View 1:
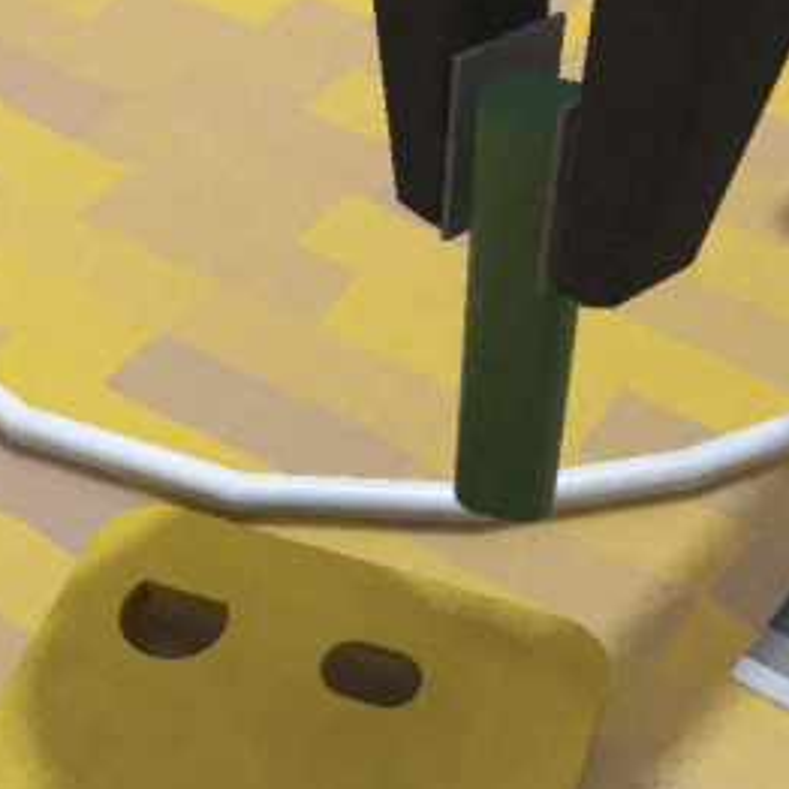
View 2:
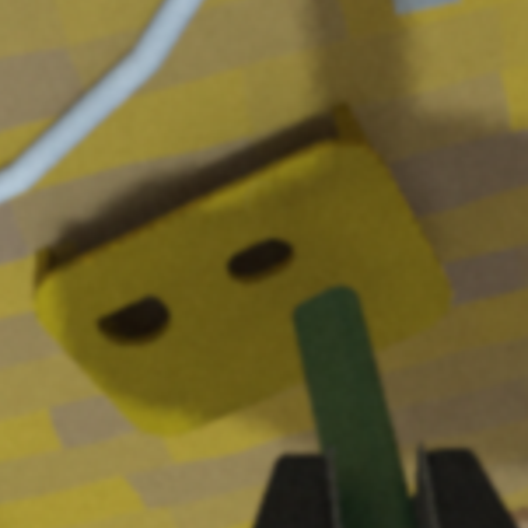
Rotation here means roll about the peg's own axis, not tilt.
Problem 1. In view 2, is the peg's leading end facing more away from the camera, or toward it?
Away
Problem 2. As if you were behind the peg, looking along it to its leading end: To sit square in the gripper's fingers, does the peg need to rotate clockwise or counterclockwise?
Clockwise
